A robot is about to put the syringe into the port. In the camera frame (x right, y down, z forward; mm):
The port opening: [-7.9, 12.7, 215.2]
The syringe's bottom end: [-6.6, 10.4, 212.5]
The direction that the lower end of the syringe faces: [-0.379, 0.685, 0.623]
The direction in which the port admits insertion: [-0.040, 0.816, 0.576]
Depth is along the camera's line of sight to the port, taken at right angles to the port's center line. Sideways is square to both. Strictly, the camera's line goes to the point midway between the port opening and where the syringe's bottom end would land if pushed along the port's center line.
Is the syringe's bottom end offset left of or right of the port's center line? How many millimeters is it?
1.1 mm right
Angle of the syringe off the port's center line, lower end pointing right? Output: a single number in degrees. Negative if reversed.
-20
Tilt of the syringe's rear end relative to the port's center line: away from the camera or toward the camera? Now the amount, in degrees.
7 deg toward
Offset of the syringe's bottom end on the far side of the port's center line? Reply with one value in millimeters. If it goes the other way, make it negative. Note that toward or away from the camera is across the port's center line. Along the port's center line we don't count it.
-0.9
